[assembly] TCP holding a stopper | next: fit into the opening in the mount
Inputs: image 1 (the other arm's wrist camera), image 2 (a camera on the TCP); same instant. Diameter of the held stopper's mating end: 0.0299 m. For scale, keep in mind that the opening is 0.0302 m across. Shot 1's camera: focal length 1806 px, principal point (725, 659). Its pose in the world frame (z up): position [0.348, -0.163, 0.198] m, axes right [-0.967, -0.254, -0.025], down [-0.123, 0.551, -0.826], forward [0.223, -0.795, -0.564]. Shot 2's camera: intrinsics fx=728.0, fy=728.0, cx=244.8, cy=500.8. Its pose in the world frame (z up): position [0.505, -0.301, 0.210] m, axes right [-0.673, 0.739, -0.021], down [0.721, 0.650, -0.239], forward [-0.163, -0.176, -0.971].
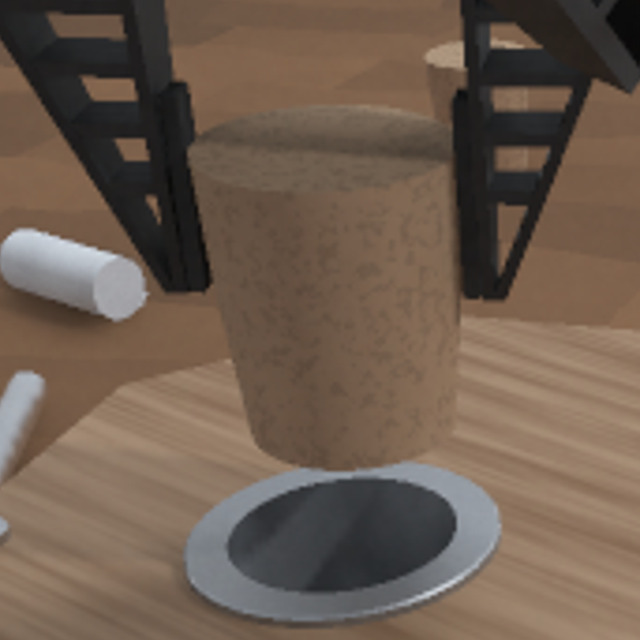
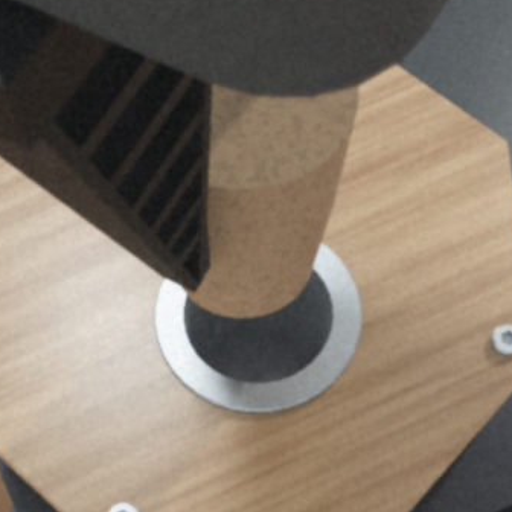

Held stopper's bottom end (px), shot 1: (354, 423)
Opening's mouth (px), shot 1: (343, 532)
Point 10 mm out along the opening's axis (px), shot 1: (331, 465)
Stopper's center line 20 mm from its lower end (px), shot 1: (339, 277)
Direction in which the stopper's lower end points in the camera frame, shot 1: [-0.02, 0.83, 0.56]
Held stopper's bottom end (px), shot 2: (242, 254)
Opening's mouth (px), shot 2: (257, 313)
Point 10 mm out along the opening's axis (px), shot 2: (257, 286)
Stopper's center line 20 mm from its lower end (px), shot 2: (241, 177)
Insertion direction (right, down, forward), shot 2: [0.02, 0.24, 0.97]
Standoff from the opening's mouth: 13.7 mm
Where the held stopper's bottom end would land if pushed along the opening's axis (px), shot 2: (244, 293)
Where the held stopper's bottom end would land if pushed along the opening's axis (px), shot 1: (369, 515)
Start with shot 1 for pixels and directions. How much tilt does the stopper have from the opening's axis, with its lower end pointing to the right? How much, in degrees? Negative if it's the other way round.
-3
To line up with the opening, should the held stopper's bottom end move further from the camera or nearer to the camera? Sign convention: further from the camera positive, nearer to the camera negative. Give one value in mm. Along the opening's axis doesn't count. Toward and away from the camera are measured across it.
-3.7
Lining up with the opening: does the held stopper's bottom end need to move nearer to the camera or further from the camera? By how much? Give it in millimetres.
Nearer, 3.7 mm
